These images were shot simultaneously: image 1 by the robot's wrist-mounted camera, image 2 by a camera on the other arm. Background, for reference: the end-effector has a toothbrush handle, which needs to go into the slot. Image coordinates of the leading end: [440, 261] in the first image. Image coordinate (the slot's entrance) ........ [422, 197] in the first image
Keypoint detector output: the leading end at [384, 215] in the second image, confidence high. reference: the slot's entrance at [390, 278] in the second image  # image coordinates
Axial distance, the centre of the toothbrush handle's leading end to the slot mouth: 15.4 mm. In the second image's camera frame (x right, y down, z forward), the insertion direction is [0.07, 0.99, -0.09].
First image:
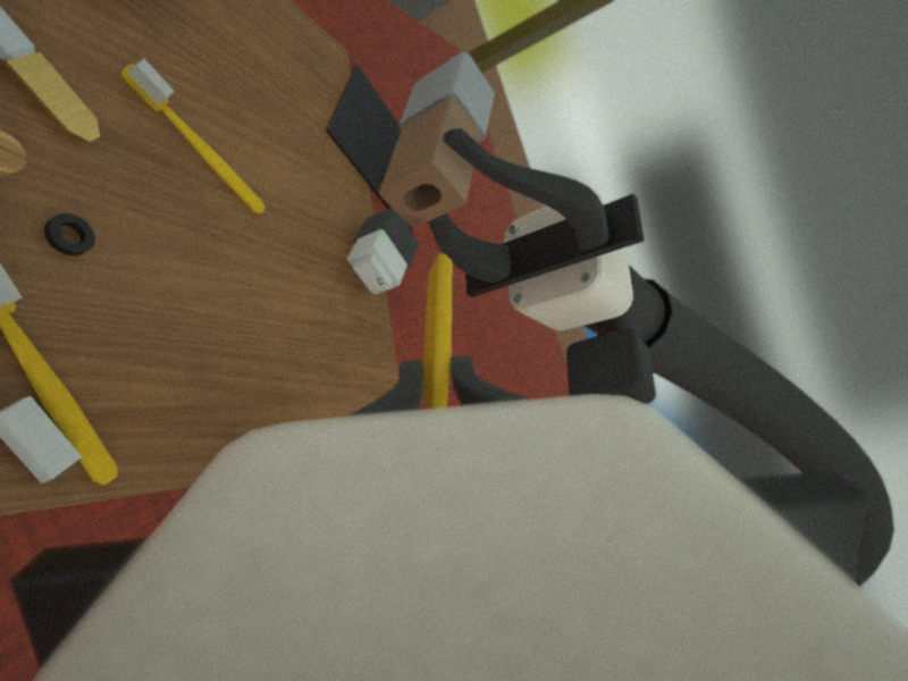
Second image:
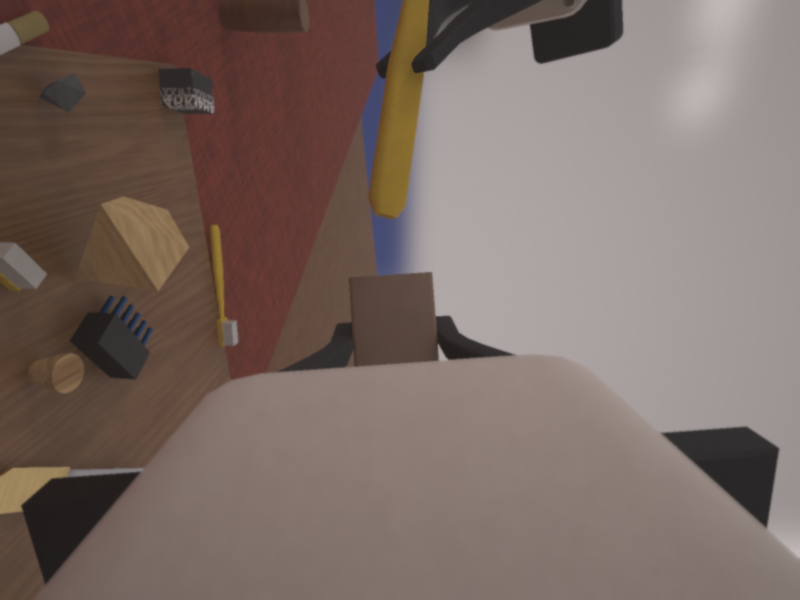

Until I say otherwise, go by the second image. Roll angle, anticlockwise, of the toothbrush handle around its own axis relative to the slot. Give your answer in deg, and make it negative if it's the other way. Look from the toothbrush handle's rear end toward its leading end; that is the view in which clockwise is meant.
28
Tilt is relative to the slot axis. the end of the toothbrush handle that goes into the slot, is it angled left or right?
left
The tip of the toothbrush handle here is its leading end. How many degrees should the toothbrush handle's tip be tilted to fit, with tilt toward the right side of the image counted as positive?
12°
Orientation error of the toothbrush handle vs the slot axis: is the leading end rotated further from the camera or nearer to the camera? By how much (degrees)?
1 degree nearer
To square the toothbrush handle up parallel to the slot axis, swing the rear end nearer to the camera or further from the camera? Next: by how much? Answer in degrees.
1 degree nearer
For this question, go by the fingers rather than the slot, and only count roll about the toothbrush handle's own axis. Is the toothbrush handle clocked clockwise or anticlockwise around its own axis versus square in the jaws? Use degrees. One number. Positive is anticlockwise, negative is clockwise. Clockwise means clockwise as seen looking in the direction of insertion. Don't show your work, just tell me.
-27
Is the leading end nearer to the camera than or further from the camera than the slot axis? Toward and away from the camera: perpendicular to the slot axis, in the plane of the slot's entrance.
Nearer
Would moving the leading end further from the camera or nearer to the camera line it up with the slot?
Further
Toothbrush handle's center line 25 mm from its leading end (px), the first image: [438, 316]
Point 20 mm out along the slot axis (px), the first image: [409, 241]
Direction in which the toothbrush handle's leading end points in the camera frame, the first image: [0.01, -0.75, 0.66]
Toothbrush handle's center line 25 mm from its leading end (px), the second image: [397, 129]
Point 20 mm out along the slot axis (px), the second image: [386, 214]
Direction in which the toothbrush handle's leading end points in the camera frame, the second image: [-0.14, 0.99, -0.10]
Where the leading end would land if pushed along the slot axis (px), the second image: [388, 271]
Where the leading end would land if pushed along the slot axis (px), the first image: [448, 228]
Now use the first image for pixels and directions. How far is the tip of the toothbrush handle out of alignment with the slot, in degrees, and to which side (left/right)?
7 degrees, left
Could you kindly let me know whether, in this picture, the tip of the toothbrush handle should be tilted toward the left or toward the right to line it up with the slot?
The tip should be tilted toward the right.
